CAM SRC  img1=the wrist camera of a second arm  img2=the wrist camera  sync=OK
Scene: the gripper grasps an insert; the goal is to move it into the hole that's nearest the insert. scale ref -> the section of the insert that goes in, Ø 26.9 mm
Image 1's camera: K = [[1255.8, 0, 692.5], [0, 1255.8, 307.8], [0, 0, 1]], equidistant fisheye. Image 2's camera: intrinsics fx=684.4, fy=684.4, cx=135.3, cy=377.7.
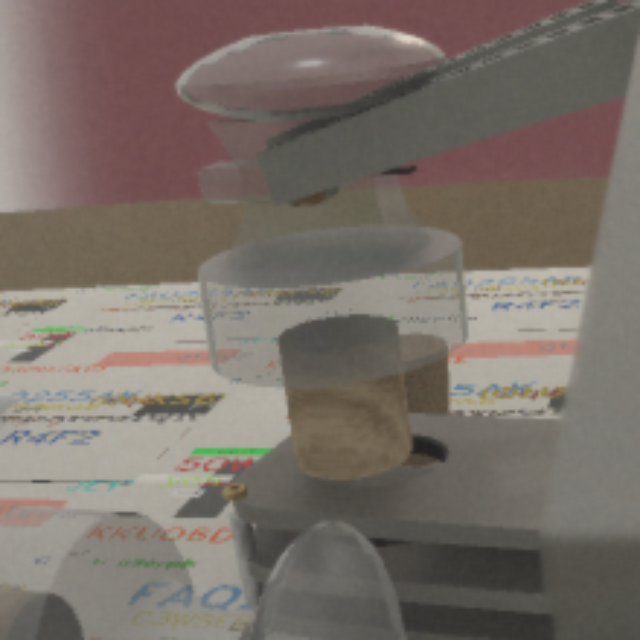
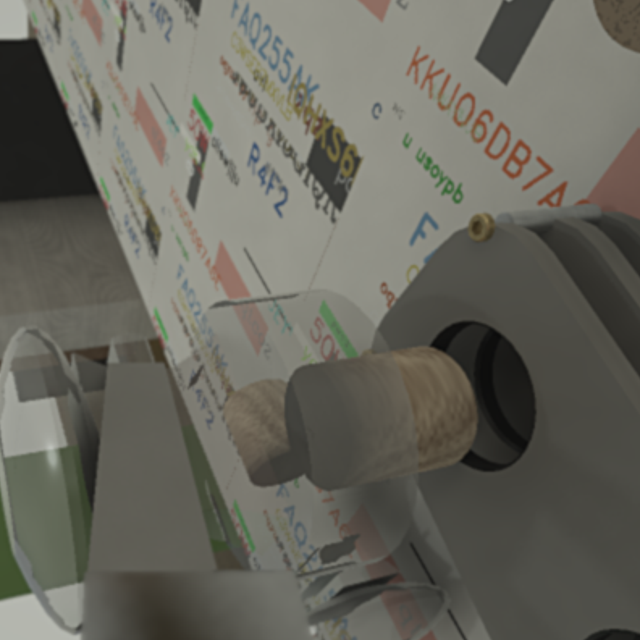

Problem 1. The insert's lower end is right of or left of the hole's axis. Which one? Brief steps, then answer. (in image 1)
Tip at (354, 457), hole at (380, 459)
Gap along the axis ≈ 3.5 mm
Pushed straight in, it lands at (356, 471)
Its miss has a component of 25.4 px left
Scale that way ≈ 4.3 px/mm
Offset = 25.4 / 4.3 = 5.9 mm
=> Left
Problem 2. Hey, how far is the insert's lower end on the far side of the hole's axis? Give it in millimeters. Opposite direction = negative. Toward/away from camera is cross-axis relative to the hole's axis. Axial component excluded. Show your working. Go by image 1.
Image 1: tip at (354, 457), hole at (380, 459)
Image 2: tip at (434, 405), hole at (472, 396)
Let g be the gap along the axis, d the offset away from image 1's camera, and s the offset to the right in image 1
s ≈ -5.9 mm
In image 1 it looks 1.1 mm out along the axis: 0.93 g + 0.36 d = 1.1
In image 2 it looks 0.5 mm across the axis (down is positive): -0.76 d + 0.65 s = 0.5
Solving: g = 3.4 mm, d = -5.7 mm
=> -5.7
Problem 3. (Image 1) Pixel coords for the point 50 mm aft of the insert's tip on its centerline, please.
(327, 241)
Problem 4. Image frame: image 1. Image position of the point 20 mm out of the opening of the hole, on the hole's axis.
(369, 377)
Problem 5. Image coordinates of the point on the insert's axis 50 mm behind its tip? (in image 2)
(226, 443)
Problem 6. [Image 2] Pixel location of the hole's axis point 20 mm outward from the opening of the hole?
(391, 411)
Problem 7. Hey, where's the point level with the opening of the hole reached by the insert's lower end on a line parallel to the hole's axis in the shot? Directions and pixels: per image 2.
(447, 403)
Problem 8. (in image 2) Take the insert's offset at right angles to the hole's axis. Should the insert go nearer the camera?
Yes
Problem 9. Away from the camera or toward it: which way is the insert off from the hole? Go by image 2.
away
